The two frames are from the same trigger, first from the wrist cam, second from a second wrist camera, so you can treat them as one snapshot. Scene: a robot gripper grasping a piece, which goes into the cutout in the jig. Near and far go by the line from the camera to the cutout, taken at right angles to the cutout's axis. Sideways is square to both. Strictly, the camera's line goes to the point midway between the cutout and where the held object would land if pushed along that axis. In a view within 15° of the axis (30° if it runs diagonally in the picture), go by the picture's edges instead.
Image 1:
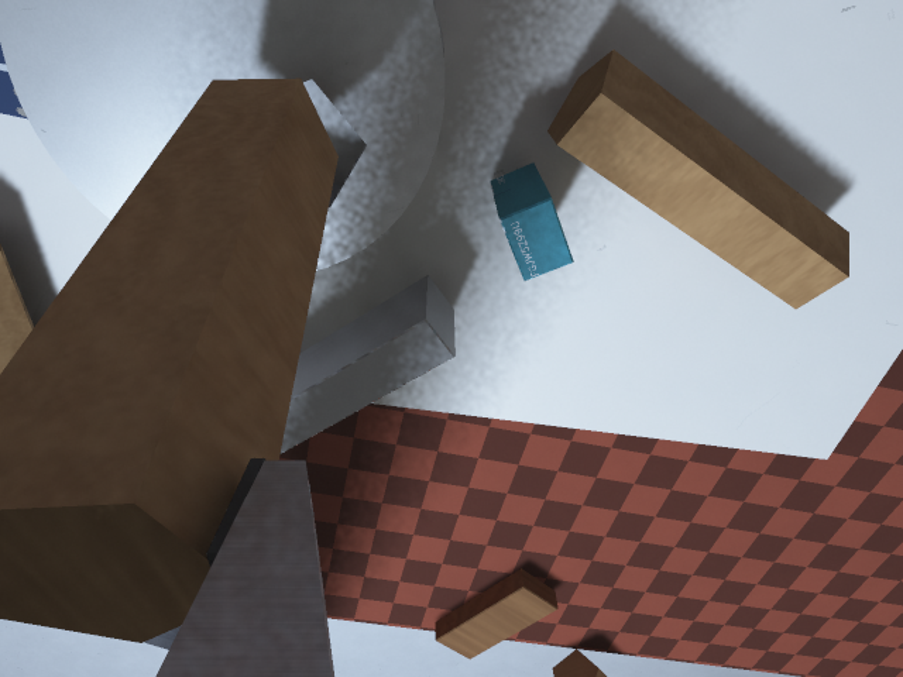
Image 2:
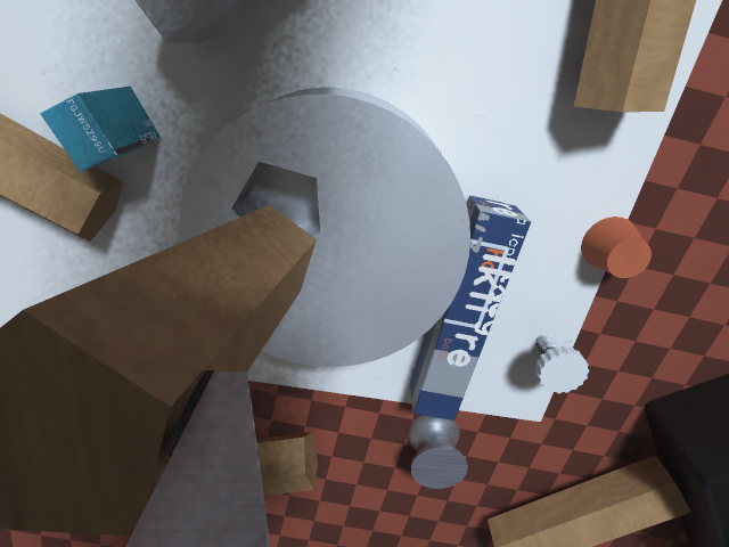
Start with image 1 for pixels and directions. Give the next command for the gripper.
Tilt the piece's tail end 3° left and 11° up in the image, pivoting on its tip. Roll it 20° counterclockwise, as seen from its tail end. Shift the piece 9 mm down in the image. Then slide it straight in.
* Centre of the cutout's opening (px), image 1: (301, 147)
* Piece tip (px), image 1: (269, 137)
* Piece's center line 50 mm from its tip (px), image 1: (221, 251)
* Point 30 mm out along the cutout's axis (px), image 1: (276, 176)
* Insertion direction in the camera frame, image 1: [-0.01, -0.52, 0.85]
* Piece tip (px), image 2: (271, 253)
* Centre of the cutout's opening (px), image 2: (279, 207)
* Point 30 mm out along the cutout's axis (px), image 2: (263, 233)
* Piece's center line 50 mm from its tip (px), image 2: (221, 294)
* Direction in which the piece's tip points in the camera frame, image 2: [0.06, -0.25, 0.97]
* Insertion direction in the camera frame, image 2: [0.01, -0.43, 0.90]
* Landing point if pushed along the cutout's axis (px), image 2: (284, 227)
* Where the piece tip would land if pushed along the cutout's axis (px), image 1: (293, 116)
